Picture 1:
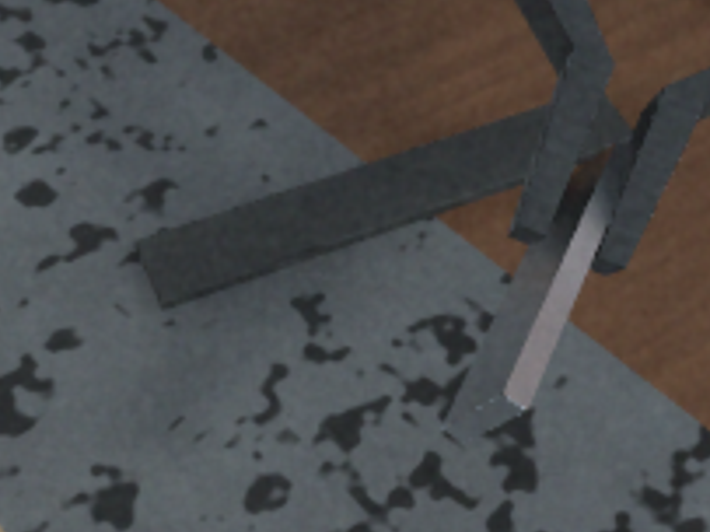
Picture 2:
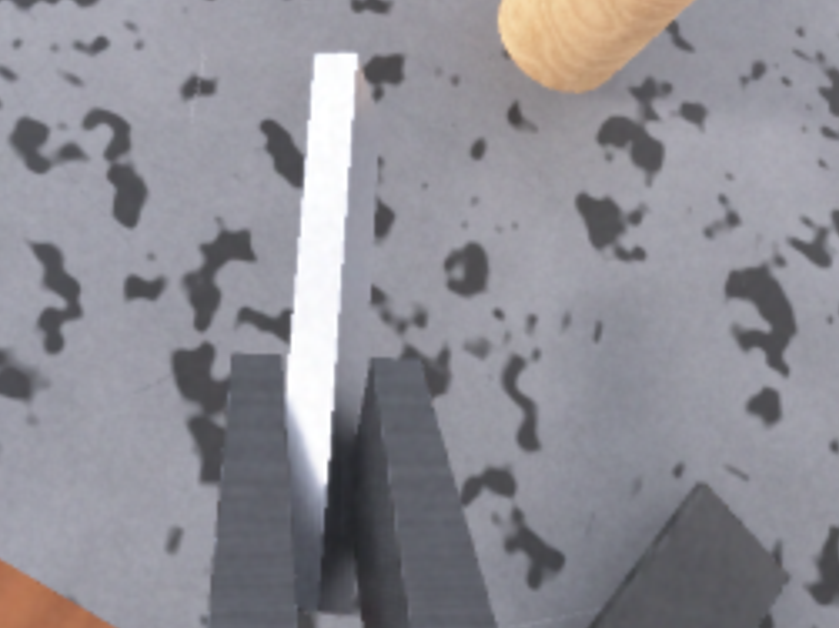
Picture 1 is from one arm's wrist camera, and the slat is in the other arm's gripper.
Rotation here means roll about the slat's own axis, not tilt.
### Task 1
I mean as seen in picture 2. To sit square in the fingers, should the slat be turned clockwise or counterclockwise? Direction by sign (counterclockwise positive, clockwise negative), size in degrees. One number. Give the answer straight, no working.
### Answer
-18.5

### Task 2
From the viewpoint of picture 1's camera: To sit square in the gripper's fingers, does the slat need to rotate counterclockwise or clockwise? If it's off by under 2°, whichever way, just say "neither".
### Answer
Counterclockwise

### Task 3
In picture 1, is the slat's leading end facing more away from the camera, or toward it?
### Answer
Toward

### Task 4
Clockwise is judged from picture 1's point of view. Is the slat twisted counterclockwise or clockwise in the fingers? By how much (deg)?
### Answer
Clockwise, 18.5°
